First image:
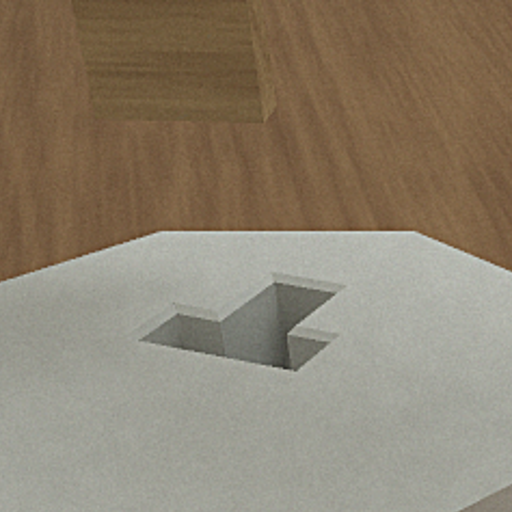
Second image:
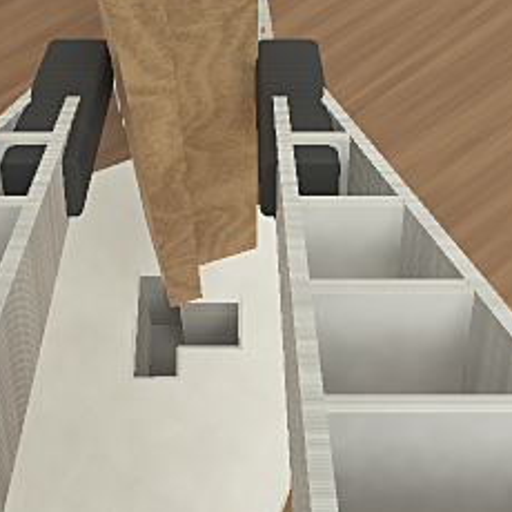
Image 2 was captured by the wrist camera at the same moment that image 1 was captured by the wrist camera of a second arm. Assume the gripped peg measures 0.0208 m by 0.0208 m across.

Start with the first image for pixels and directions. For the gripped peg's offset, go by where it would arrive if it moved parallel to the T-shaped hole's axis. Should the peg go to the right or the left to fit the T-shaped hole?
It should go to the right.

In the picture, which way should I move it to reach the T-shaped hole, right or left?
right

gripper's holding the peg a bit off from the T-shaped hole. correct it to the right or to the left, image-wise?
to the right

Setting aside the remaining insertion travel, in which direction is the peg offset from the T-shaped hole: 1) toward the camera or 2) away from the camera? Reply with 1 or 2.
2
